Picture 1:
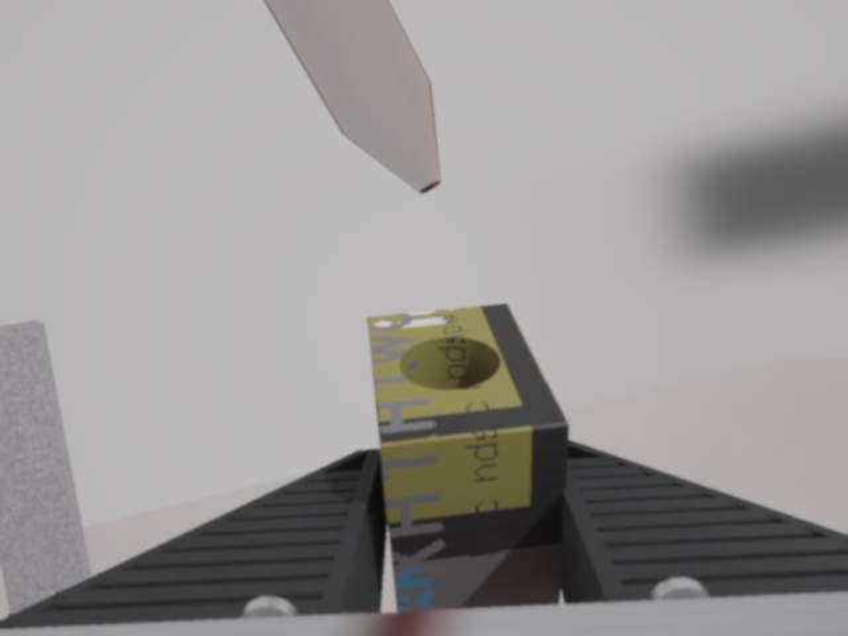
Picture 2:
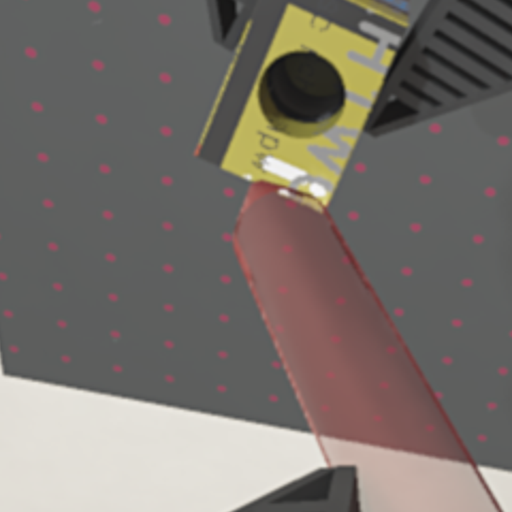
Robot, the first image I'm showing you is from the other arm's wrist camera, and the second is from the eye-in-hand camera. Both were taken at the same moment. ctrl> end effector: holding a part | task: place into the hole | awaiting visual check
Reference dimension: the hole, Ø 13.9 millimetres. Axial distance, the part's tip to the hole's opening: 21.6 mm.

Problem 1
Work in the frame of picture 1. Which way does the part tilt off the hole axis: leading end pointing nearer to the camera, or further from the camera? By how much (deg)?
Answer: 3° nearer
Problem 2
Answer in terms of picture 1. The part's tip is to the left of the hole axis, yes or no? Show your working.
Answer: Leading end at (430, 187), hole at (449, 361)
Gap along the axis ≈ 21.6 mm
Pushed straight in, it lands at (437, 326)
Its miss has a component of 11.0 px to the left
Scale that way ≈ 6.97 px/mm
Offset = 11.0 / 6.97 = 1.6 mm
Final answer: Yes
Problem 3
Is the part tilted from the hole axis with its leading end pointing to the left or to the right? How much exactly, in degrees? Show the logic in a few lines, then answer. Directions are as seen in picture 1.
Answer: Leading end at (430, 187)
20 mm back along its center line: (353, 49)
If it were straight, that would be at (422, 29)
The difference has a component of 70.2 px to the left
At about 8.05 px/mm, that's 70.2 / 8.05 = 8.7 mm
Its back end leans asin(8.7 / 20) = 26° that way, so its leading end points to the right
Final answer: 26° right
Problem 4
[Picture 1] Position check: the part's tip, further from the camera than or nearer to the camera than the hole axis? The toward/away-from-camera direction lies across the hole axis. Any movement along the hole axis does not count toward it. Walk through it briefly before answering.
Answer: Leading end at (430, 187), hole at (449, 361)
Gap along the axis ≈ 21.6 mm
Pushed straight in, it lands at (437, 326)
Its miss has a component of 35.7 px further from the camera
Scale that way ≈ 3.47 px/mm
Offset = 35.7 / 3.47 = 10.3 mm
Final answer: Further
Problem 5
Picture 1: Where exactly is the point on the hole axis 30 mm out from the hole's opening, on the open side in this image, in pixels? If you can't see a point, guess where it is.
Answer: (440, 143)
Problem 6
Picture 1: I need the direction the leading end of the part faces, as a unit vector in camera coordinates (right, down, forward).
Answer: [0.48, 0.79, 0.37]
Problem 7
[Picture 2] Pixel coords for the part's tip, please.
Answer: (260, 190)
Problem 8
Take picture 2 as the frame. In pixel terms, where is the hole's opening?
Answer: (301, 95)
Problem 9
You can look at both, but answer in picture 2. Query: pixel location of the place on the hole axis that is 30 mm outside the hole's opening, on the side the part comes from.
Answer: (280, 134)
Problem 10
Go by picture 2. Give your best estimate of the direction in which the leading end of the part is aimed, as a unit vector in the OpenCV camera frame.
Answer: [-0.33, -0.53, 0.78]
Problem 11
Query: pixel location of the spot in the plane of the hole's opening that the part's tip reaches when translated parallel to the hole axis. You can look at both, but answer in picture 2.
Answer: (278, 155)
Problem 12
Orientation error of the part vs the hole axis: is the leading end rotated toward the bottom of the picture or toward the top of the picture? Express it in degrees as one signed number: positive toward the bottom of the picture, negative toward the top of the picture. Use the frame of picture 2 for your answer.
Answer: -15
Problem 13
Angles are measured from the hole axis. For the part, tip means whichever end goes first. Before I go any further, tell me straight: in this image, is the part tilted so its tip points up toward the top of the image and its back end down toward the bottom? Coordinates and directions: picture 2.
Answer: Yes
